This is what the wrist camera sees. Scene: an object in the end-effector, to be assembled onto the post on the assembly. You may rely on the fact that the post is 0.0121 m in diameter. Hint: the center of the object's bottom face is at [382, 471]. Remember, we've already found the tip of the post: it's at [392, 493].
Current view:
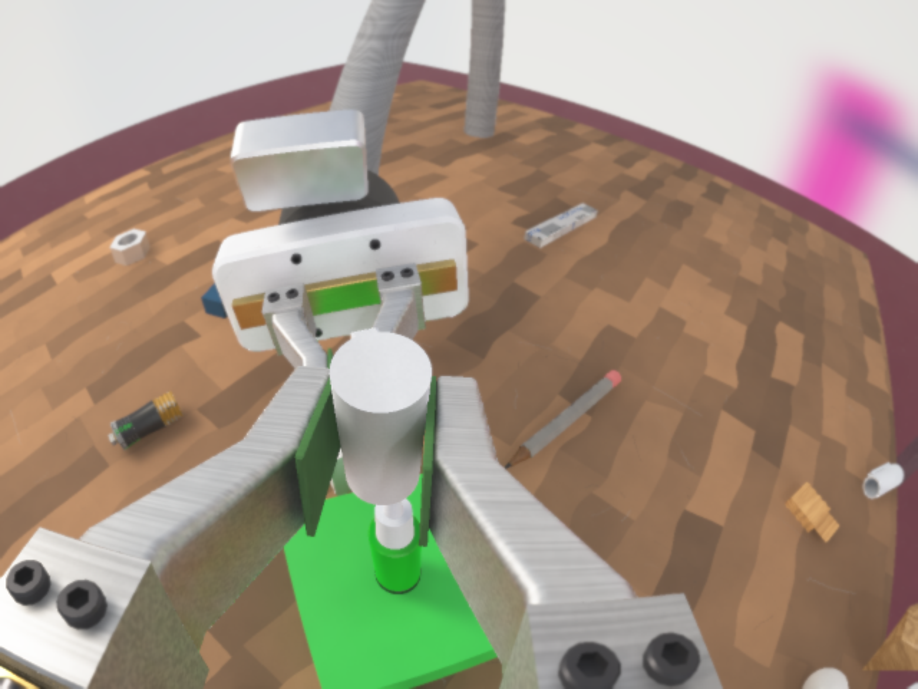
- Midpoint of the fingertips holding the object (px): [384, 409]
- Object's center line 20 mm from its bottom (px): [381, 425]
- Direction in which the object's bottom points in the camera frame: [-0.12, 0.66, 0.74]
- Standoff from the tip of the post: 25 mm
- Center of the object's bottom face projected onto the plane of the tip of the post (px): [386, 519]

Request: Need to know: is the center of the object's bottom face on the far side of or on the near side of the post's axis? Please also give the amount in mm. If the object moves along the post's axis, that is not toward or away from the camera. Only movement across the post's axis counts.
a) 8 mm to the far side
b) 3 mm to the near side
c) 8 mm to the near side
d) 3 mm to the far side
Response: c

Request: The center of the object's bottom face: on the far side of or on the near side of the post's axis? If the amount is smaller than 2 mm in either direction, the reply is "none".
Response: Near side

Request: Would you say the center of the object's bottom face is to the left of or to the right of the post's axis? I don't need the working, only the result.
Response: Left

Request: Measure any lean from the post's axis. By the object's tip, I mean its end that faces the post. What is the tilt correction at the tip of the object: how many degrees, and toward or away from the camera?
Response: 5° toward the camera
